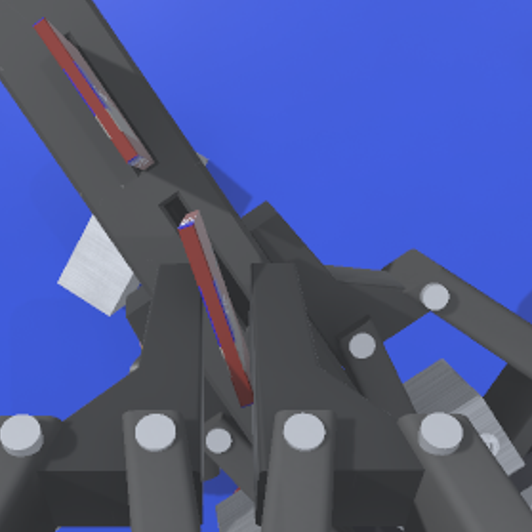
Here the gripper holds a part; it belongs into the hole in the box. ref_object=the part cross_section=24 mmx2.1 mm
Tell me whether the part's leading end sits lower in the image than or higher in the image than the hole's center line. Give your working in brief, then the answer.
Leading end at [217, 283], hole at [212, 262]
Gap along the axis ≈ 9.0 mm
Pushed straight in, it lands at [218, 279]
Its miss has a component of 16.9 px down in the image
Scale that way ≈ 5.95 px/mm
Offset = 16.9 / 5.95 = 2.8 mm
Answer: lower
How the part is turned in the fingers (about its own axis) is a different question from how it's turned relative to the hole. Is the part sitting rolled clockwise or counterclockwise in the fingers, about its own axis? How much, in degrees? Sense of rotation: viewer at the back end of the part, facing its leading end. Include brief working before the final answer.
Across its leading end, its midline runs from [211, 285] to [223, 281]
Square in the fingers, that would run from [211, 283] to [224, 283]
So it's rolled about 19° counterclockwise
Answer: 19° counterclockwise
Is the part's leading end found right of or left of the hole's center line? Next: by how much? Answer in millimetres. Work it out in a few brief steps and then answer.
Leading end at [217, 283], hole at [212, 262]
Gap along the axis ≈ 9.0 mm
Pushed straight in, it lands at [218, 279]
Its miss has a component of 6.5 px right
Scale that way ≈ 5.96 px/mm
Offset = 6.5 / 5.96 = 1.1 mm
Answer: 1.1 mm right
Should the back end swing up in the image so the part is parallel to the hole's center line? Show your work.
Leading end at [217, 283]
30 mm back along its center line: [217, 314]
If it were straight, that would be at [213, 303]
The difference has a component of 10.8 px down in the image
At about 7.88 px/mm, that's 10.8 / 7.88 = 1.4 mm
Its back end leans asin(1.4 / 30) = 3° that way, so its leading end points up in the image
Answer: yes
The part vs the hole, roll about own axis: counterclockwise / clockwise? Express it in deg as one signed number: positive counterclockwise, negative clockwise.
-15
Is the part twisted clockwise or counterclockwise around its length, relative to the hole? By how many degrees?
15° clockwise
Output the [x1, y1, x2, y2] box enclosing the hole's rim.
[163, 196, 260, 327]
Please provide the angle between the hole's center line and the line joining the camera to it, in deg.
4
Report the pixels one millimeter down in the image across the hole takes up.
6.0
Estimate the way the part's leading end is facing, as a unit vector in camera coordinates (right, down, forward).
[0.02, -0.15, 0.99]
